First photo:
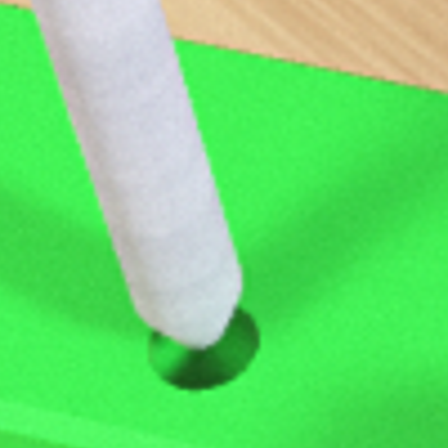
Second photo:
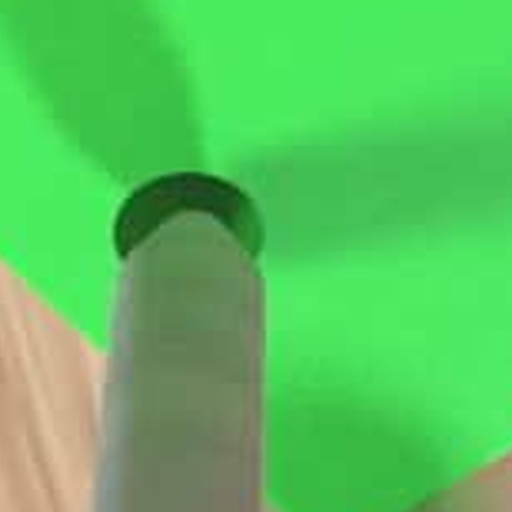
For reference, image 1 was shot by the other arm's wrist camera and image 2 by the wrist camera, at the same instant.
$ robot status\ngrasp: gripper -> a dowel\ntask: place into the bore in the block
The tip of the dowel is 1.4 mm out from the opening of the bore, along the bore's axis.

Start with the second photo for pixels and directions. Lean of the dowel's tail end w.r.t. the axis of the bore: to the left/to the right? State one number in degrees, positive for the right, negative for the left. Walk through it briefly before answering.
Tip at (193, 238)
20 mm back along its center line: (179, 469)
If it were straight, that would be at (194, 470)
The difference has a component of 15.2 px to the left
At about 19.69 px/mm, that's 15.2 / 19.69 = 0.8 mm
Its tail end leans asin(0.8 / 20) = 2° that way, so its tip points to the right
=> -2
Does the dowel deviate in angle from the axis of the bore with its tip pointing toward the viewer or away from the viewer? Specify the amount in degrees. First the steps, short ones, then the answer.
If it were straight, the dowel would be seen about 36° from end-on
It's seen about 36° from end-on
Its tail end leans 36 - 36 = 0°
=> 0 degrees
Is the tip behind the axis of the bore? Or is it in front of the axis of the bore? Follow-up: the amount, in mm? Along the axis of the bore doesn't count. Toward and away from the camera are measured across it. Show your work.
The second photo: tip at (193, 238), bore at (188, 234)
The first photo: tip at (200, 327), bore at (203, 344)
Let g be the gap along the axis, d the offset away from the second photo's camera, and s the offset to the right in the second photo
s ≈ 0.3 mm
In the second photo it looks 0.3 mm out along the axis: 0.59 g + 0.81 d = 0.3
In the first photo it looks 1.4 mm out along the axis: 0.62 g - 0.75 d + 0.22 s = 1.4
Solving: g = 1.4 mm, d = -0.6 mm
=> 0.6 mm in front
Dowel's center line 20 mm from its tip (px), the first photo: (149, 167)
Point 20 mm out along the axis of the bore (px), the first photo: (162, 182)
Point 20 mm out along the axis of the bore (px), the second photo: (189, 462)
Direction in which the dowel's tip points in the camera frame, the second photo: [-0.01, -0.50, 0.86]
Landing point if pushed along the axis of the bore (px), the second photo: (193, 224)
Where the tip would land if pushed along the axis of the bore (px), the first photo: (202, 337)
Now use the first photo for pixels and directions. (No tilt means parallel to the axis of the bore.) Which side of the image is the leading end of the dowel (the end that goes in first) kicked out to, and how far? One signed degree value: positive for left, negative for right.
-2°
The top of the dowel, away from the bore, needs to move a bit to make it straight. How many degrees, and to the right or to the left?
2° to the right
